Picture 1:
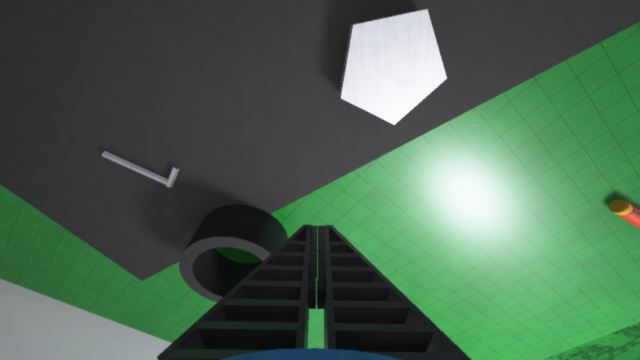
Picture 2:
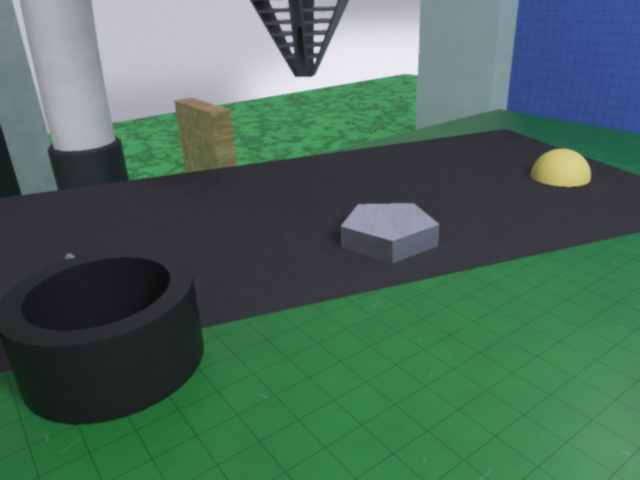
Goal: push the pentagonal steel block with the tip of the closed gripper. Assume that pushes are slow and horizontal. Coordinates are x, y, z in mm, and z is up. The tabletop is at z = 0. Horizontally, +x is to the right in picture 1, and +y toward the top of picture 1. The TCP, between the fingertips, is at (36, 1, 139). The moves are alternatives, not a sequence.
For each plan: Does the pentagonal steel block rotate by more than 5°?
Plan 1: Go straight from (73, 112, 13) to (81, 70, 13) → No.
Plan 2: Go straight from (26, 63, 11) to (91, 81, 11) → Yes.
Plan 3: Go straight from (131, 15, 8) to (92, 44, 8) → No.
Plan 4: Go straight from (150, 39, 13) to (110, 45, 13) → No.
